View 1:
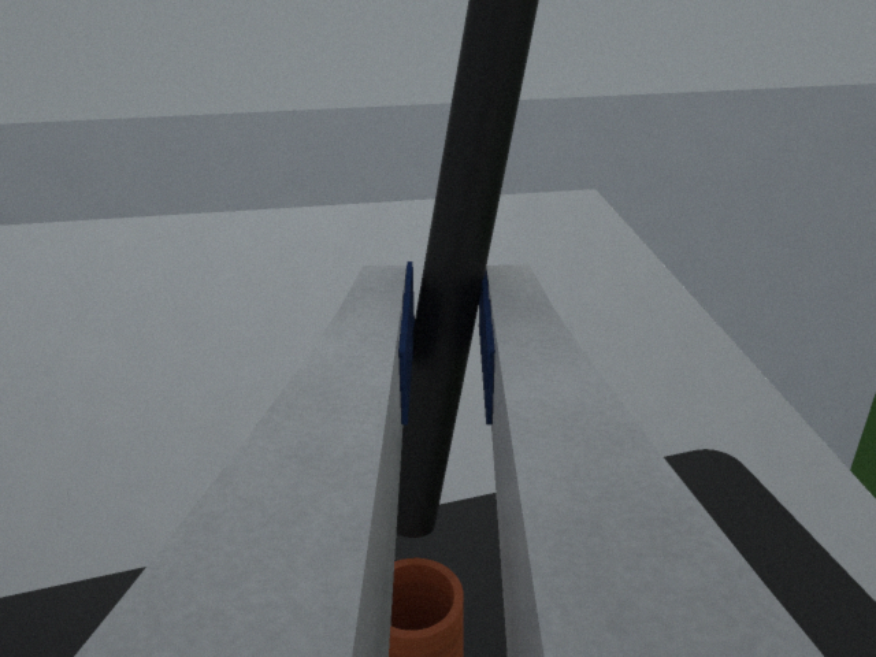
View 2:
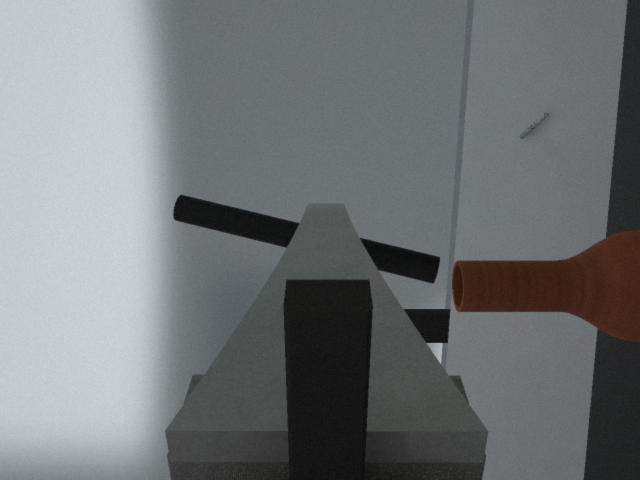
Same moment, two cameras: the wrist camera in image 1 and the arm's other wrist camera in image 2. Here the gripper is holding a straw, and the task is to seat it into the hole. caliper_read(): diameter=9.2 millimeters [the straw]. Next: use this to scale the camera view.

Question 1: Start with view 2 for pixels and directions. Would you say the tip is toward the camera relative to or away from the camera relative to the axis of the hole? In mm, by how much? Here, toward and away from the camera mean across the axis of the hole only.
10.8 mm away
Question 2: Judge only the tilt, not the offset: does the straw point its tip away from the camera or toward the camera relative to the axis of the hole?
Toward
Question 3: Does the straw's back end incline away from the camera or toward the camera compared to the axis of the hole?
Away
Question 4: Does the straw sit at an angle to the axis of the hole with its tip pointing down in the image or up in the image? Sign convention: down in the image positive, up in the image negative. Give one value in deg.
14
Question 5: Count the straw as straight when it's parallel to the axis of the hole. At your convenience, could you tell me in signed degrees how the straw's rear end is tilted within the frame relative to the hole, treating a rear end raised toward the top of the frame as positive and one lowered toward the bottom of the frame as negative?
+14°
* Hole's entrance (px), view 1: [413, 596]
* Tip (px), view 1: [408, 521]
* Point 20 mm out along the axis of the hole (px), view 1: [409, 501]
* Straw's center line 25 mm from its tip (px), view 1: [432, 388]
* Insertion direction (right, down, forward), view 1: [0.01, 0.86, 0.50]
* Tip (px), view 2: [436, 270]
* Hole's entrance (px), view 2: [457, 286]
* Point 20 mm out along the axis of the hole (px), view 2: [393, 286]
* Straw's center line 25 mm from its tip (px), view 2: [362, 252]
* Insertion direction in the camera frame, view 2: [1.00, 0.00, 0.00]
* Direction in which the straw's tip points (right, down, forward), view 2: [0.97, 0.24, -0.07]
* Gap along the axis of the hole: 4.5 mm
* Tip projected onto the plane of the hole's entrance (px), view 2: [449, 270]
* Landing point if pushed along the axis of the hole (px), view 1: [409, 540]
